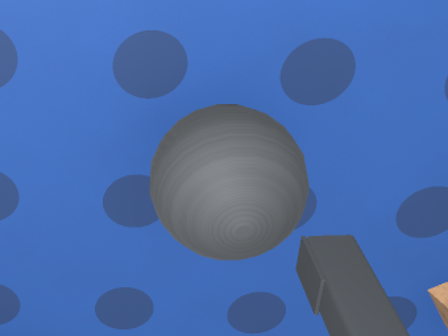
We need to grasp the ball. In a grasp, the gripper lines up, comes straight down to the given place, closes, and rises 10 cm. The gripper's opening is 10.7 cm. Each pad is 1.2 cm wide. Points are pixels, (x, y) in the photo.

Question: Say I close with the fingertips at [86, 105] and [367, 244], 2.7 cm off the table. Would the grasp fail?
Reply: No.
